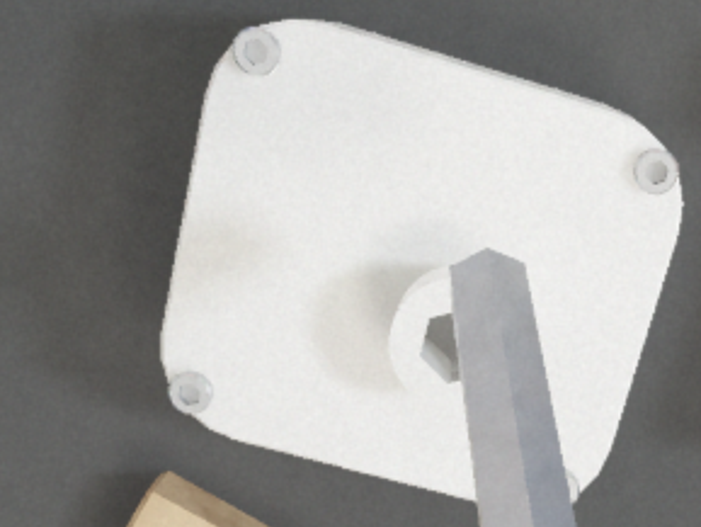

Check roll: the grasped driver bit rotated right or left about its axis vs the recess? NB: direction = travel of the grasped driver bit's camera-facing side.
Left
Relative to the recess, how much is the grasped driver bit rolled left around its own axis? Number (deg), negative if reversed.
16.8
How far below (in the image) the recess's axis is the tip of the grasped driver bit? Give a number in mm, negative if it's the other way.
-11.9
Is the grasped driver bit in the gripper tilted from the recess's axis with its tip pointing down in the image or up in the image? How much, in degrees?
28.0° up
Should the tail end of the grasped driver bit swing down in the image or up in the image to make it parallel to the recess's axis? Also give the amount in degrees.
28.0° up
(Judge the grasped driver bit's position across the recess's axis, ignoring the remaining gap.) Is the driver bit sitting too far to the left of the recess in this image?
No
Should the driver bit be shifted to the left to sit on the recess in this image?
Yes
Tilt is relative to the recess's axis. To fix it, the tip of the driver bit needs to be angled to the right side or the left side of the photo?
It needs to be angled to the right side.
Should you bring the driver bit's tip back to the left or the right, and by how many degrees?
The right, 6.0°
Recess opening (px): (457, 346)
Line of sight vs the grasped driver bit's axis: 38.8°
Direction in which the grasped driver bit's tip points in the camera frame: [-0.15, -0.75, 0.65]
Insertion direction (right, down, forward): [-0.05, -0.36, 0.93]
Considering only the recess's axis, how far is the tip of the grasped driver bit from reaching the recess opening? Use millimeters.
Can't tell exactly when looking along the axis: probably 12 to 30 mm. A look from the side would help.
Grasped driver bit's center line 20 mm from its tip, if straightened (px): (483, 316)
